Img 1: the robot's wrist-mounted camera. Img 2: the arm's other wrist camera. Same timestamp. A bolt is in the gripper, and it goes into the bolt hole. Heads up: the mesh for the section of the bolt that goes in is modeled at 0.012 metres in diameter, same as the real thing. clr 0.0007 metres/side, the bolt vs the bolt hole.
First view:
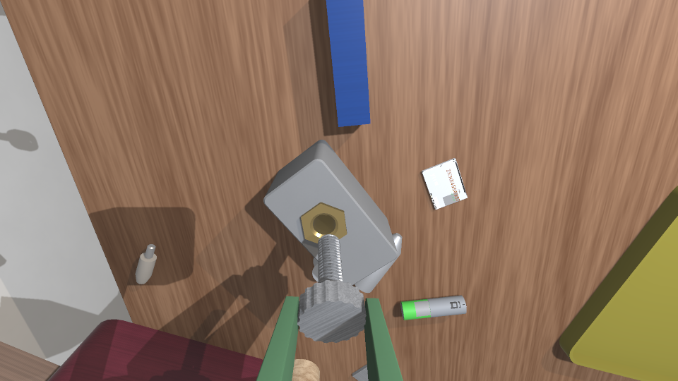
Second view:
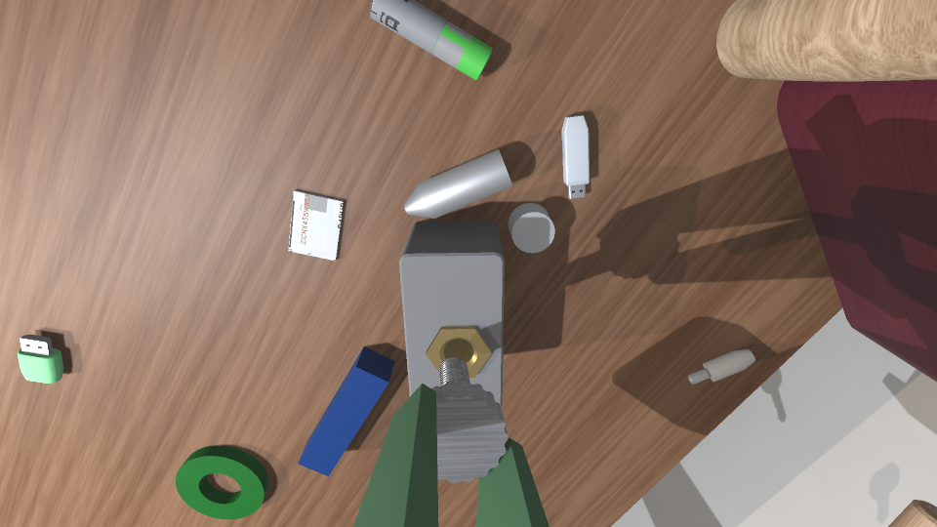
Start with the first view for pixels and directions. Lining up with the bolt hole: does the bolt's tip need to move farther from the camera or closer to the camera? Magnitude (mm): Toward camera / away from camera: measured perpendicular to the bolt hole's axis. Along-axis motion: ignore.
closer, 1.0 mm
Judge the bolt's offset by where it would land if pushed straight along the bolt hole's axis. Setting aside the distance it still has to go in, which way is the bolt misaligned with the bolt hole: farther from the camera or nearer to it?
Farther
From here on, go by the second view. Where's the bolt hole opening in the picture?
(458, 353)
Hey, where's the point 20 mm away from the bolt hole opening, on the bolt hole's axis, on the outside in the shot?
(457, 382)
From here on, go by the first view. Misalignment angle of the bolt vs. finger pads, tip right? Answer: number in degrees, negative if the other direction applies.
-3
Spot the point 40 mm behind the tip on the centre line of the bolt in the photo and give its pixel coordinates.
(331, 304)
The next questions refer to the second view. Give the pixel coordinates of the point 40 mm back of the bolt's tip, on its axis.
(458, 424)
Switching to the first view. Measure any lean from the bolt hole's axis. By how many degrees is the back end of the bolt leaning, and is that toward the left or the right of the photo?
4°, toward the right.
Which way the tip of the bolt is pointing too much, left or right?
It points too much to the left.
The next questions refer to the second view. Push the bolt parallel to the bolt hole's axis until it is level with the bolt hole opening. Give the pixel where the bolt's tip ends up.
(454, 348)
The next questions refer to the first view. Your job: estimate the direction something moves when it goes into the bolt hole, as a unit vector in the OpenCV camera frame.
[0.00, -0.38, 0.93]
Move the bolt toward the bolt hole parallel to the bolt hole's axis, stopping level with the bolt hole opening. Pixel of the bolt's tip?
(329, 227)
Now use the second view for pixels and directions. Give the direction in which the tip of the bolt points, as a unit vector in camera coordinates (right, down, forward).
[-0.07, -0.19, 0.98]
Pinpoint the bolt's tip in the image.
(453, 370)
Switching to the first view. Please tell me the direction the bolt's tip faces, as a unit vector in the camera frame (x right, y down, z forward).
[-0.06, -0.55, 0.83]
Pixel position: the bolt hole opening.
(324, 225)
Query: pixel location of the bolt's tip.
(328, 242)
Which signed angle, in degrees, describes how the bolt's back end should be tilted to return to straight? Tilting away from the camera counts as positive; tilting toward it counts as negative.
-11°
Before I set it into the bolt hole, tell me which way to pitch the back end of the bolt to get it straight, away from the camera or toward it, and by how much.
Toward the camera by 11°
